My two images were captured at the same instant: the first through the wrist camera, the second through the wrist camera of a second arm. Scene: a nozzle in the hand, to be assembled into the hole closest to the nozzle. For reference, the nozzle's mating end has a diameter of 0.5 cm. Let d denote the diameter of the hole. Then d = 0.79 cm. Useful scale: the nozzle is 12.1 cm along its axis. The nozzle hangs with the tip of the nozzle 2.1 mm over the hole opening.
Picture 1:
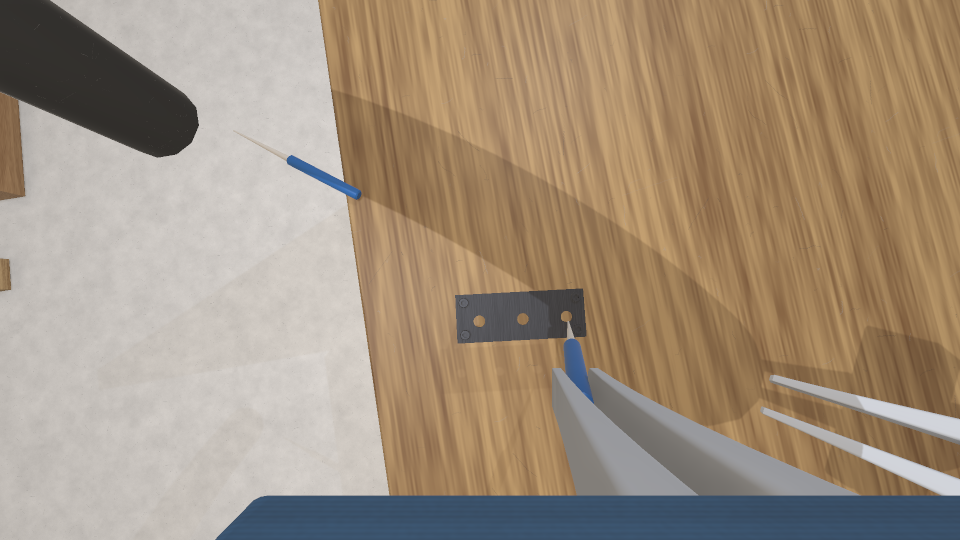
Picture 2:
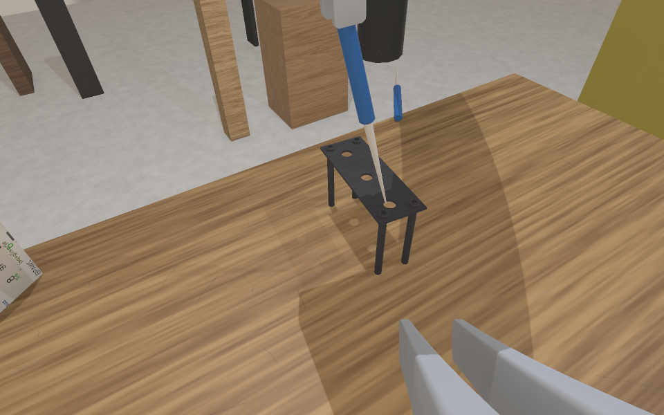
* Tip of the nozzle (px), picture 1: (568, 321)
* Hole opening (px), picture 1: (566, 316)
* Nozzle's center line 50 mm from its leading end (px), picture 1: (571, 343)
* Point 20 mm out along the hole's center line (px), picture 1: (574, 318)
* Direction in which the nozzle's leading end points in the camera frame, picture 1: [0.20, -0.10, 0.97]
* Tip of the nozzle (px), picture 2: (385, 203)
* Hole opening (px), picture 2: (389, 203)
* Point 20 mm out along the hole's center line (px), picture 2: (392, 178)
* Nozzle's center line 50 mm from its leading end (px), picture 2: (369, 128)
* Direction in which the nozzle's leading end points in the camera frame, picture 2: [0.26, 0.78, 0.57]
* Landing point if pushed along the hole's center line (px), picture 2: (385, 205)
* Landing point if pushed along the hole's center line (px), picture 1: (567, 321)
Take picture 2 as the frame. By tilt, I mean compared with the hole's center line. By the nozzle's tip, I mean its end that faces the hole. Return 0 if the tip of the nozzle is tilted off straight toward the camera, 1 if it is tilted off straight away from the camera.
0
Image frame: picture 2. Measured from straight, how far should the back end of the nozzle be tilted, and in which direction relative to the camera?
4.7°, toward the camera
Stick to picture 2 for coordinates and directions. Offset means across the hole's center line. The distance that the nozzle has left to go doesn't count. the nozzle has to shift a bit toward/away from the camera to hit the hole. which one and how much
away, 1.9 mm
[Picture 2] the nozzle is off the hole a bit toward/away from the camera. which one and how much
toward, 1.9 mm
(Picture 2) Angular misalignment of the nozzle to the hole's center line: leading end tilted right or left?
Right
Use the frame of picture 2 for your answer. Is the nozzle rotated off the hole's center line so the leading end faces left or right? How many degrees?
Right, 14.7°
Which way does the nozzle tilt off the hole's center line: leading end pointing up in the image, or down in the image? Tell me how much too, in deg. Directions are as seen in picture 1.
Up, 10.1°
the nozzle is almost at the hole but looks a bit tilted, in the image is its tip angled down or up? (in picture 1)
its tip is angled up.
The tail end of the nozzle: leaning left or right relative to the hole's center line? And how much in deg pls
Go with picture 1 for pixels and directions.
Left, 11.5°
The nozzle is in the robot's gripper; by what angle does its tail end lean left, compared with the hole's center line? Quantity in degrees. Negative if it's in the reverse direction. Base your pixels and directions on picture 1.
11.5
